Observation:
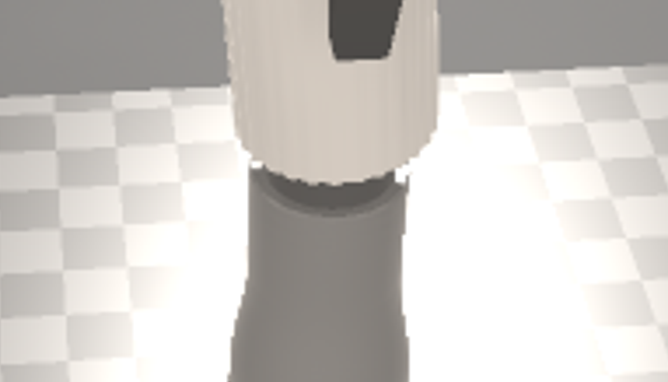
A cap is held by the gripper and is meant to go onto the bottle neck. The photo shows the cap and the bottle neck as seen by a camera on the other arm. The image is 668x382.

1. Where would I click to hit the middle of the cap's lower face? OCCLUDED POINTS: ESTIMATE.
[336, 116]
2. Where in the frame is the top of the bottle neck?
[329, 166]
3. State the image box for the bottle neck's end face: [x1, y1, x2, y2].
[249, 116, 410, 219]
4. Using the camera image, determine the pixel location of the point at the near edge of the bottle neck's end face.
[326, 219]
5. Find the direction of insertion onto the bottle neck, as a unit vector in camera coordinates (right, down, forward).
[-0.02, 0.75, 0.66]
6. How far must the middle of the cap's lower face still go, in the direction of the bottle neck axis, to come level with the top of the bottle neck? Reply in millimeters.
8.1 mm
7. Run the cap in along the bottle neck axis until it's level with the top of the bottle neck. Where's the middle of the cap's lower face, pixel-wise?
[333, 170]
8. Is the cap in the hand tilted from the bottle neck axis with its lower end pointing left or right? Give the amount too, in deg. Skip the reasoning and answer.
5 degrees right
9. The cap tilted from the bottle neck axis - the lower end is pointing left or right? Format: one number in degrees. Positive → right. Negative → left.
5
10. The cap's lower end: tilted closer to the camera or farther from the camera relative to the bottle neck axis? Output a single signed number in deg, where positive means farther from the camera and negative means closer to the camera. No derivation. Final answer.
2
